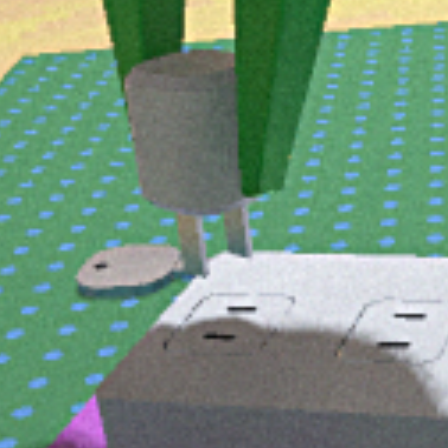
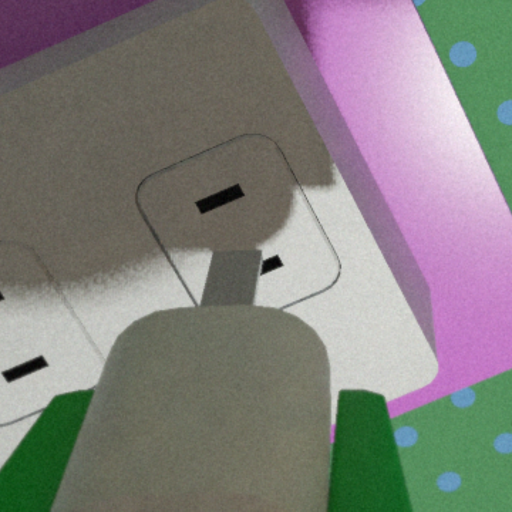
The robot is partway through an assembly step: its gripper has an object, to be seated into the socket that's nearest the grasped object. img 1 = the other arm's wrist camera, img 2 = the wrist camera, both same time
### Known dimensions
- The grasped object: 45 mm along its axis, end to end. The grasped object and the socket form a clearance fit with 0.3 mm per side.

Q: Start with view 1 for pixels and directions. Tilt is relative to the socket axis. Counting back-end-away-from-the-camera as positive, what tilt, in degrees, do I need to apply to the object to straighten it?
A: -2.6 degrees

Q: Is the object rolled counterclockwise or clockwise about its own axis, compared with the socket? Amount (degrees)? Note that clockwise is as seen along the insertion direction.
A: 24.3 deg clockwise

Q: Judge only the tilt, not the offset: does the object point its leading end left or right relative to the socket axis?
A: Left

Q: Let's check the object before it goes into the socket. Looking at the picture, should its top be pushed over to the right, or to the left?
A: Left

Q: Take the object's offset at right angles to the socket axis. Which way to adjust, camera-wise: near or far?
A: Near.

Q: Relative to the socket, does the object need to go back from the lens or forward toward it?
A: Forward toward the lens, 2.1 mm.
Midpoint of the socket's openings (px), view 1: (230, 322)
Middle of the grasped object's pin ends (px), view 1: (219, 265)
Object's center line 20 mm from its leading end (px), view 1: (207, 177)
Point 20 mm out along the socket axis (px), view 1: (216, 239)
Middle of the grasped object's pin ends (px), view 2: (240, 294)
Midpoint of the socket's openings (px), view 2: (239, 234)
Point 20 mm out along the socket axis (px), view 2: (218, 320)
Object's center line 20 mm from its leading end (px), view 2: (218, 410)
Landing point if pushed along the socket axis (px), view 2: (253, 240)
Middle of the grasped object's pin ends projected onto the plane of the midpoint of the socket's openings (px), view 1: (228, 318)
